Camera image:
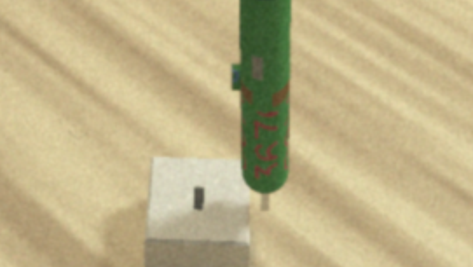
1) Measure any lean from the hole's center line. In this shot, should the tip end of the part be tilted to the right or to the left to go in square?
It should be tilted to the left.
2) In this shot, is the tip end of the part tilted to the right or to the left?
It's tilted to the right.
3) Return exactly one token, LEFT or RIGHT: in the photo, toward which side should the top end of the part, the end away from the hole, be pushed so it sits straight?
RIGHT
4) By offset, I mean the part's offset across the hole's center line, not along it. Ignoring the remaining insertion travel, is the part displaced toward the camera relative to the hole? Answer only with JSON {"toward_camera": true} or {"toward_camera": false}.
{"toward_camera": true}
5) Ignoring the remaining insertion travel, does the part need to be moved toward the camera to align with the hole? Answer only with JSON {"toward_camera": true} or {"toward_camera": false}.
{"toward_camera": false}
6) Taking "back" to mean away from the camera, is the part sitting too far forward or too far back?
too far forward
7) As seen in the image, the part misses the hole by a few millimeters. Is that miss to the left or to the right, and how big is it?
To the right, 8.6 mm
